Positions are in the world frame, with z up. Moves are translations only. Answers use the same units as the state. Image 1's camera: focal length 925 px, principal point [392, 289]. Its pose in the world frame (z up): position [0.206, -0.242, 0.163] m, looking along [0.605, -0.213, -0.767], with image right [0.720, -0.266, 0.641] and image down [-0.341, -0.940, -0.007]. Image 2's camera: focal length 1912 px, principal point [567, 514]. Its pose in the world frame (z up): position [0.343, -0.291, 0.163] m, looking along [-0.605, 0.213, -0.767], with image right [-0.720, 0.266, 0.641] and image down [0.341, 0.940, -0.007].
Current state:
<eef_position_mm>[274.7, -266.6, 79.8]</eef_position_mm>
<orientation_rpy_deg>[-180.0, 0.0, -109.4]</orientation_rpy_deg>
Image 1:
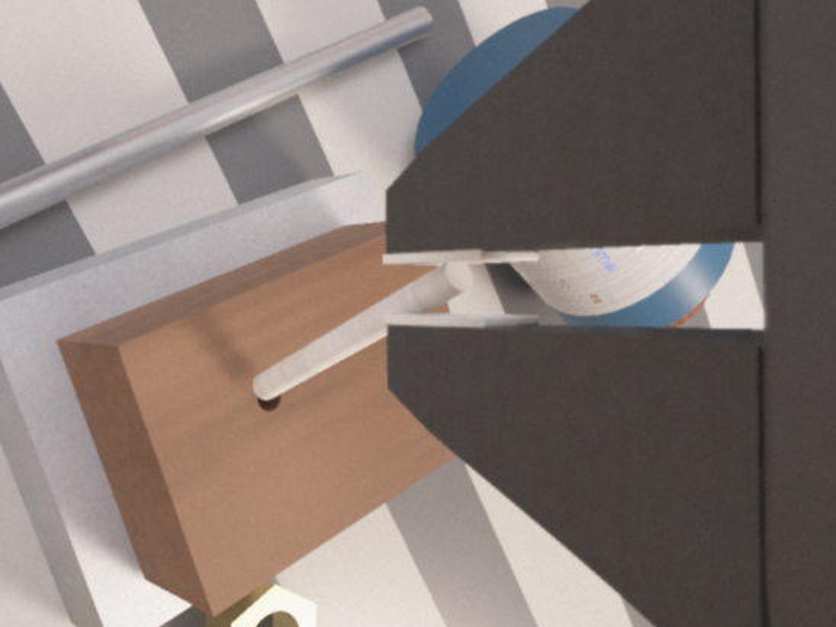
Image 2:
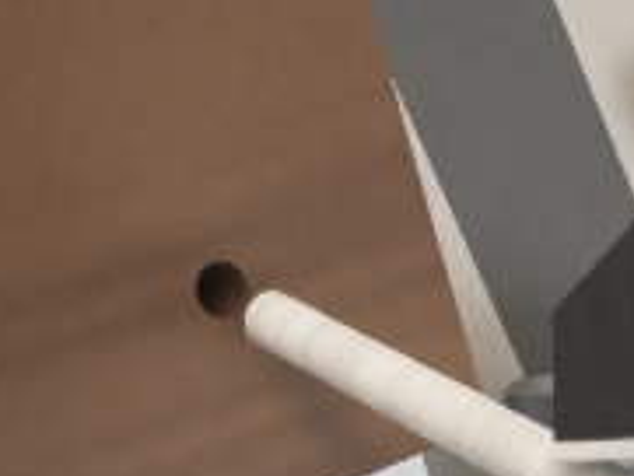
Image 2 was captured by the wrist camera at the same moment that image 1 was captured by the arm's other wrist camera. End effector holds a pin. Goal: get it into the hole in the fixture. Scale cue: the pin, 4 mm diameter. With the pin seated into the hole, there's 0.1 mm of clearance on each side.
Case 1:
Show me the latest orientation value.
[-180.0, 0.0, -109.4]
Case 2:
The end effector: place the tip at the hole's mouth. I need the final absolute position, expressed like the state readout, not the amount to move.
[276.2, -269.4, 77.3]
